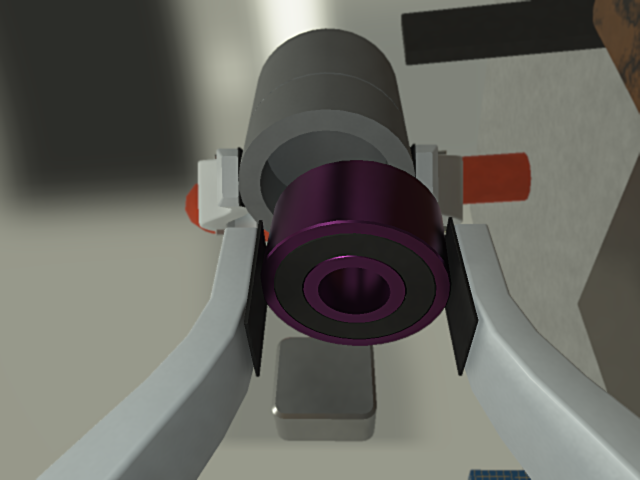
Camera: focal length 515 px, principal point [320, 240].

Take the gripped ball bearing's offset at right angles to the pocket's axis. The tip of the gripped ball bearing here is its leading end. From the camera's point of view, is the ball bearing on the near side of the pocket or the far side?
The near side.
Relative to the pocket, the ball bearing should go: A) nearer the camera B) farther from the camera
B
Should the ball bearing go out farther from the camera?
Yes
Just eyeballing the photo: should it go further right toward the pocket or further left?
It should go further left.
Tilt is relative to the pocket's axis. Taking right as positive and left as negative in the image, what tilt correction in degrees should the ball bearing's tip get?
-4°
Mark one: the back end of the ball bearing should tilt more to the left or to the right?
right
